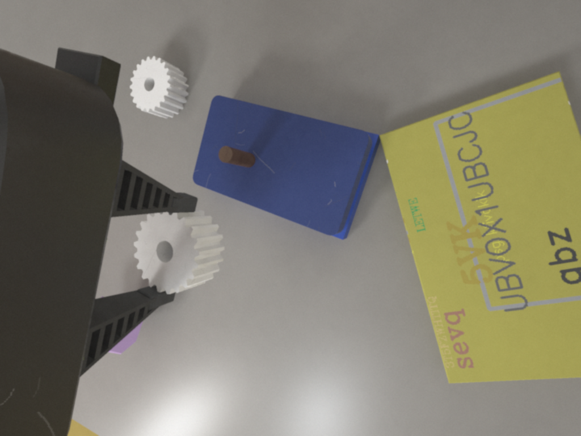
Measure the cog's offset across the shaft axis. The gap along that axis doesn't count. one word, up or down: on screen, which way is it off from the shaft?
down
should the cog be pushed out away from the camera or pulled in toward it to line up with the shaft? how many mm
pulled in toward the camera, 7.2 mm
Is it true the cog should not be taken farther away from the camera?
Yes
